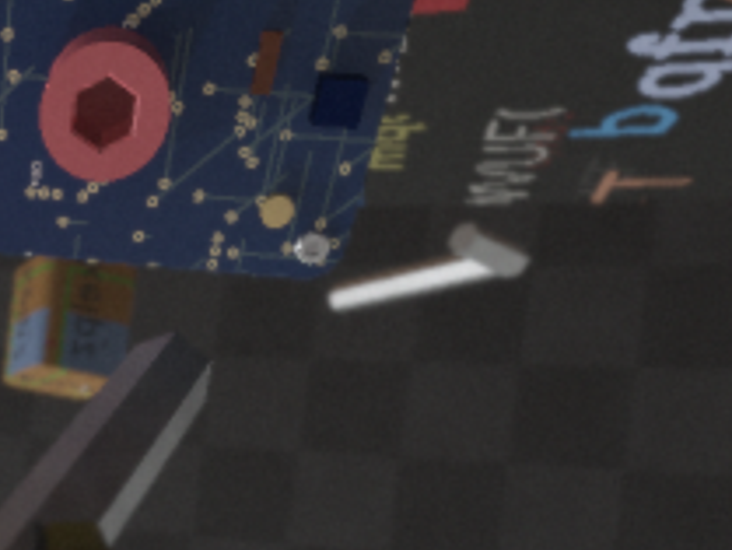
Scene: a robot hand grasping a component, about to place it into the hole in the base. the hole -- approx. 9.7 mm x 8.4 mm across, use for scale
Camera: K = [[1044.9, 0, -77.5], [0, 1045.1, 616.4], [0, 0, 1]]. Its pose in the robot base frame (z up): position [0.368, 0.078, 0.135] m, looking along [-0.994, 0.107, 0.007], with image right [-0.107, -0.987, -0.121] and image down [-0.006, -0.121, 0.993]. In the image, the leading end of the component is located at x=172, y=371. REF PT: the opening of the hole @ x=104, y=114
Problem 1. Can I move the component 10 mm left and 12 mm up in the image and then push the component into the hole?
No. Swing the component's rear end 18° right, pivoting on its leading end. Roll it 2° clockwise, as seen from its rear end. Then make that move, and push it straight in.

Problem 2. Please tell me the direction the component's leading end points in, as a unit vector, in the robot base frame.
[-0.72, -0.32, -0.62]

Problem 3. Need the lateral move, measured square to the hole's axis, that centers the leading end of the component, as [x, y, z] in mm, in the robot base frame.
[7.4, 10.1, -9.4]

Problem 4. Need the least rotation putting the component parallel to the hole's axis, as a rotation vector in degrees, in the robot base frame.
[11, 2, -15]
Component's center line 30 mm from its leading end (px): x=67, y=512
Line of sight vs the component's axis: 29°
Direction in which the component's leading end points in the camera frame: [0.46, -0.57, 0.68]
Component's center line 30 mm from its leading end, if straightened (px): x=181, y=523
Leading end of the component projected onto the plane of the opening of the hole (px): x=161, y=205
